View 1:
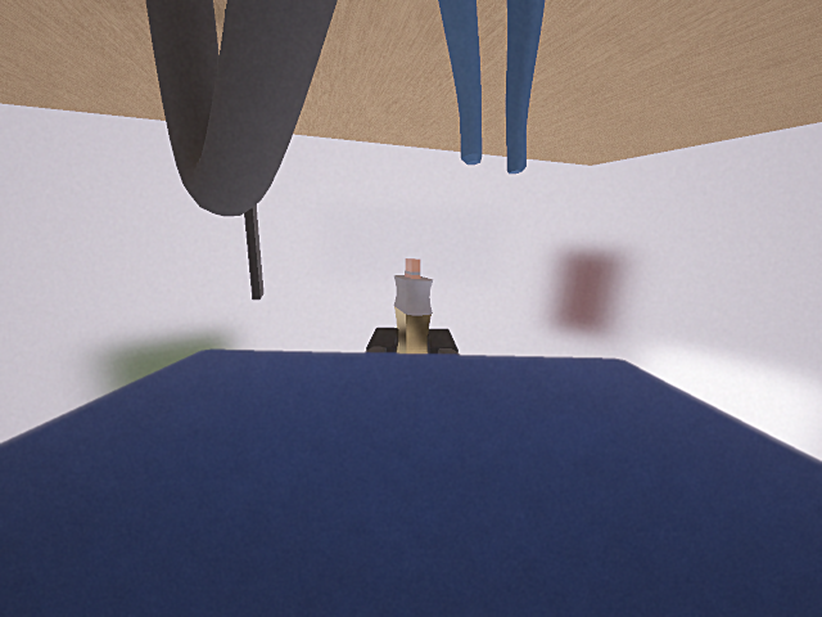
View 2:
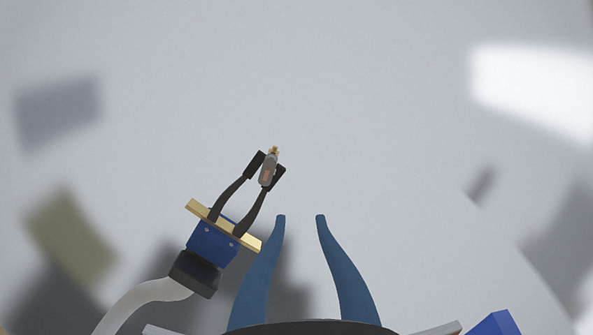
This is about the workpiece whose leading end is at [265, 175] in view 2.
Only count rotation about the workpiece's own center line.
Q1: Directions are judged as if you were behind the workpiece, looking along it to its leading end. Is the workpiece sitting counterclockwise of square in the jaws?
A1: no

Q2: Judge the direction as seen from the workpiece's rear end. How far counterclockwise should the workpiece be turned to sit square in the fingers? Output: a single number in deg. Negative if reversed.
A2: +18
